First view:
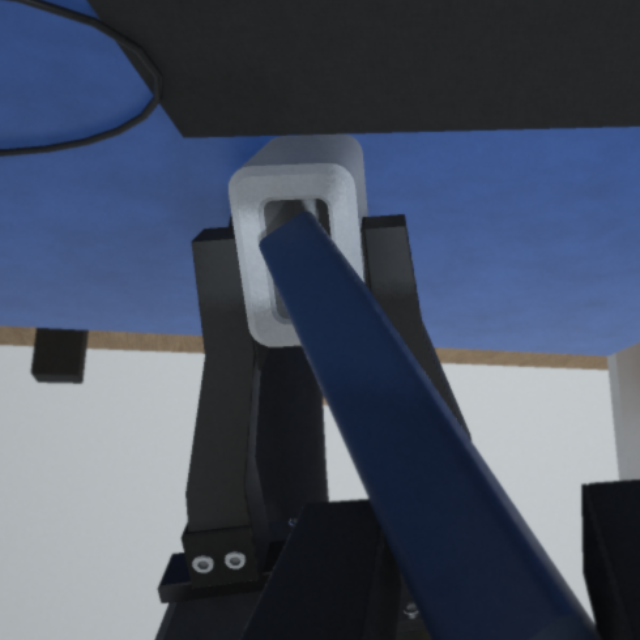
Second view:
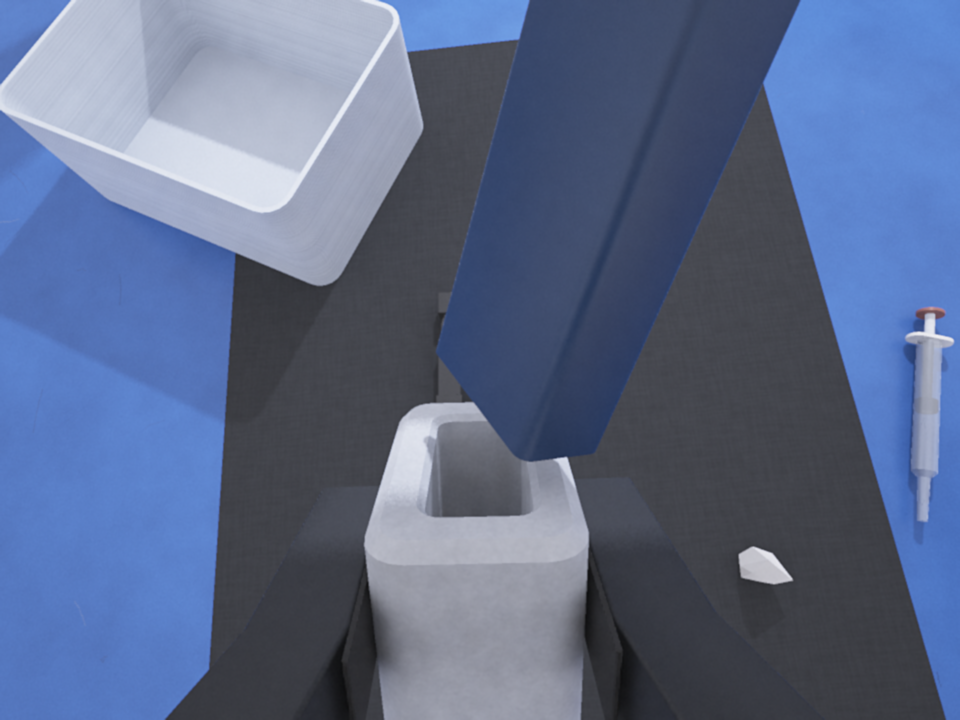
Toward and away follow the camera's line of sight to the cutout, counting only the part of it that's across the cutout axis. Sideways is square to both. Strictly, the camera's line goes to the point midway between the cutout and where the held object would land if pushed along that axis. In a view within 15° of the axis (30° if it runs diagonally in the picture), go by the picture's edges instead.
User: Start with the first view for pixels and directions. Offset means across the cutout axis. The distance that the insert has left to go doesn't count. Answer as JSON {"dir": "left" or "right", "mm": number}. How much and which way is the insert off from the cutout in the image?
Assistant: {"dir": "right", "mm": 4.2}
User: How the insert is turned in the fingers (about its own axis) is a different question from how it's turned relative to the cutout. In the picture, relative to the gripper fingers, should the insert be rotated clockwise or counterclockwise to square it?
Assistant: It should be rotated clockwise.
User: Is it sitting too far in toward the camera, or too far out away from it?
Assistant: Too far in toward the camera
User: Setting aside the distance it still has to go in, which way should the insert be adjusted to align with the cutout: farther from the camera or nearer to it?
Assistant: Farther
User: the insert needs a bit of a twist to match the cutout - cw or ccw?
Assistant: cw
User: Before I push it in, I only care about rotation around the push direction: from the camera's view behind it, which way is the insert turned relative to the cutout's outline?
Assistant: Counterclockwise
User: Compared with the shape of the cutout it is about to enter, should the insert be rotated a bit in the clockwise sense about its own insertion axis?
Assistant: Yes
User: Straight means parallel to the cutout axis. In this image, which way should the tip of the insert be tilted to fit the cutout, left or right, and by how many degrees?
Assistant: Right, 18.7 degrees
